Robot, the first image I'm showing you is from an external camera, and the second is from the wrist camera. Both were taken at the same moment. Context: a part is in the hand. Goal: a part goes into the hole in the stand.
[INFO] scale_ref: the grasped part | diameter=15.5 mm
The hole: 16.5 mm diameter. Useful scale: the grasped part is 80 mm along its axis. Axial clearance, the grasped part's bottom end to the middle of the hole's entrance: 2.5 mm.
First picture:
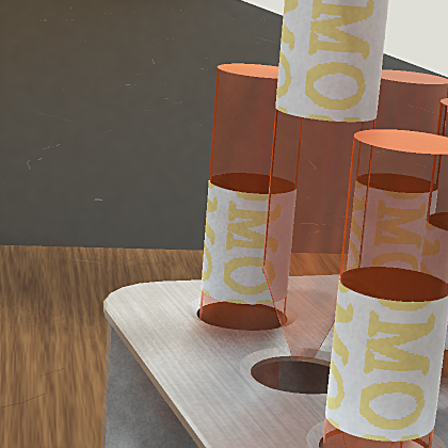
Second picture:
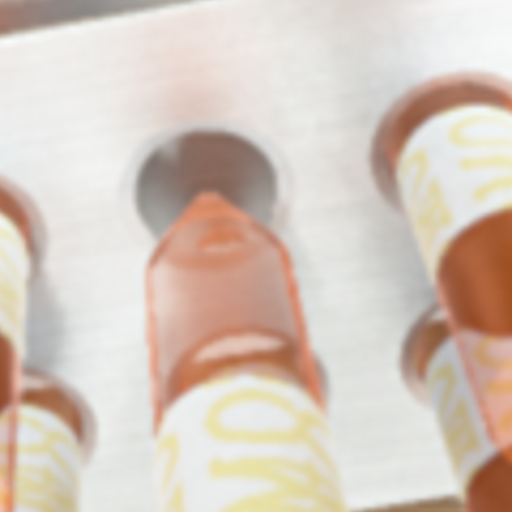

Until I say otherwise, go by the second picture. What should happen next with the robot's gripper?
It's lined up and straight, so push it straight in.
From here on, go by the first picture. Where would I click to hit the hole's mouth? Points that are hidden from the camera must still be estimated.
[301, 369]
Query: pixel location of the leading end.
[303, 355]
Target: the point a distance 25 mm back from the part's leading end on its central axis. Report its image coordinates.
[317, 205]
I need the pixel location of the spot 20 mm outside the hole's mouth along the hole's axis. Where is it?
[312, 251]
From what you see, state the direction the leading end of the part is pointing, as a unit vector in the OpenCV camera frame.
[-0.11, 0.96, 0.26]
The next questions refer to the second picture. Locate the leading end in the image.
[208, 208]
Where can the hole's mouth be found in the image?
[206, 196]
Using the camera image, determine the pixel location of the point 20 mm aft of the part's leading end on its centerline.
[223, 314]
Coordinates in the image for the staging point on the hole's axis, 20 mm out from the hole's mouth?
[221, 299]
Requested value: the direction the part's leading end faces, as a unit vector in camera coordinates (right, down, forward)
[0.00, -0.45, 0.89]
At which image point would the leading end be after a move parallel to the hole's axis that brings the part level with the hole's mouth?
[206, 196]
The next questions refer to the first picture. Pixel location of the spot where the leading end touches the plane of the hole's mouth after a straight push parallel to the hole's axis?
[301, 369]
